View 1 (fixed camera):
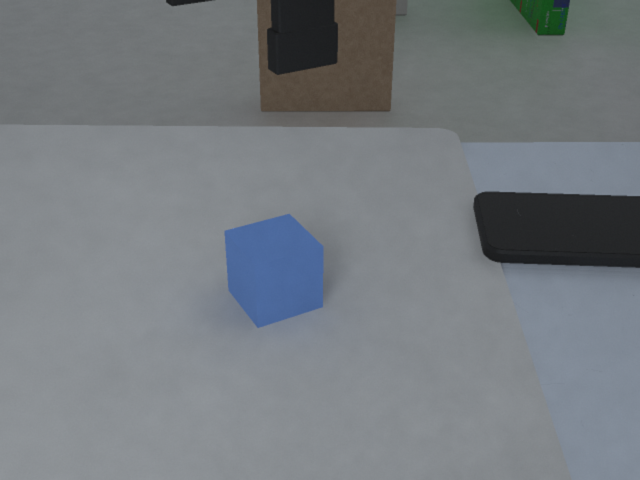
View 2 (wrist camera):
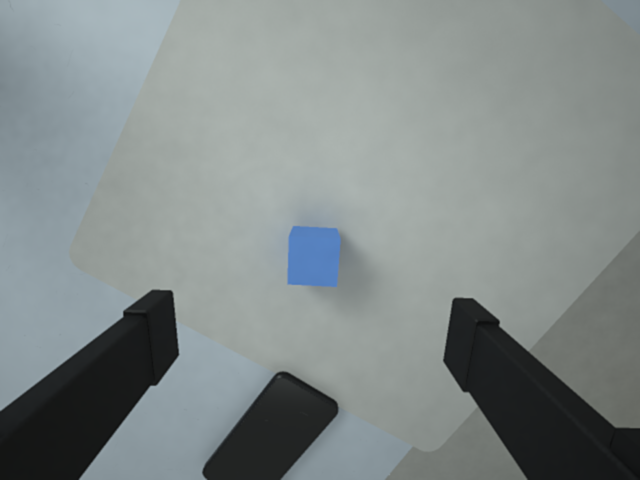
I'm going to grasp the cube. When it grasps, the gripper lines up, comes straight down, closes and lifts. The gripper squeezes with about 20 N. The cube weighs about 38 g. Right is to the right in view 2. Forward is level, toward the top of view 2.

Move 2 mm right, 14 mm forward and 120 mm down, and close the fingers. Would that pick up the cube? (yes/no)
yes

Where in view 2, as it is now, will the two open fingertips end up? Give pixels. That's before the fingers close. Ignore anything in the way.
(255, 220) and (381, 224)

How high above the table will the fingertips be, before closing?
16 mm
